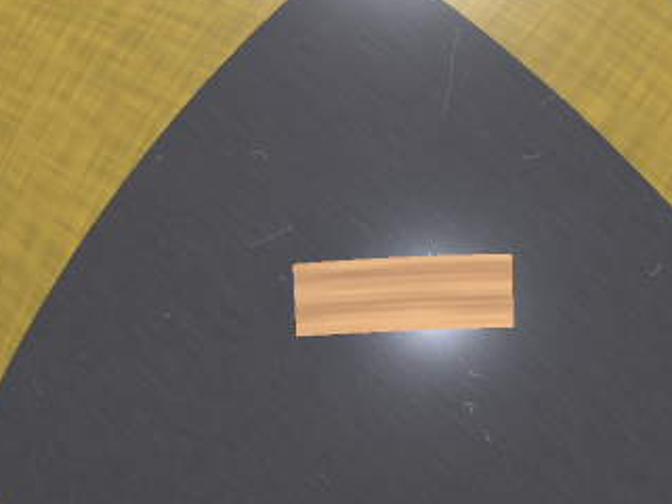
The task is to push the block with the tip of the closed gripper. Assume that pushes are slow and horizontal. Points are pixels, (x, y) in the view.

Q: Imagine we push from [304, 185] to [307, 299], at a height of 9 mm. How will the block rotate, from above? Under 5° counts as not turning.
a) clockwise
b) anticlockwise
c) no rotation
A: b
